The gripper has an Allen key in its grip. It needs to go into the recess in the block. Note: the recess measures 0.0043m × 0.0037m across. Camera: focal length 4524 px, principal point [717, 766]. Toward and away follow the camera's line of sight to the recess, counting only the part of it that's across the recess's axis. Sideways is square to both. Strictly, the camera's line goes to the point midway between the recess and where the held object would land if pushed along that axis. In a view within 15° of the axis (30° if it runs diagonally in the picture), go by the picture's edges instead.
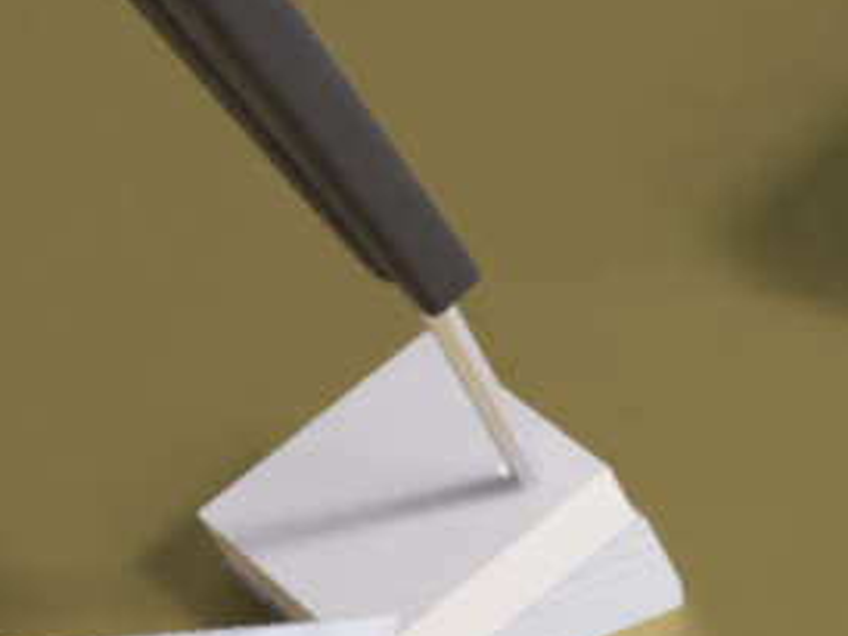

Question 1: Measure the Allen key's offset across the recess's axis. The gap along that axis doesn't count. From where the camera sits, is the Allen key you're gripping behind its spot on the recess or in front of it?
In front

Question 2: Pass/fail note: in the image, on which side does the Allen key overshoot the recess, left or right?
Right

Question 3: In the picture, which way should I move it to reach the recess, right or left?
left

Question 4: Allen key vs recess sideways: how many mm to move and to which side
1 mm, left
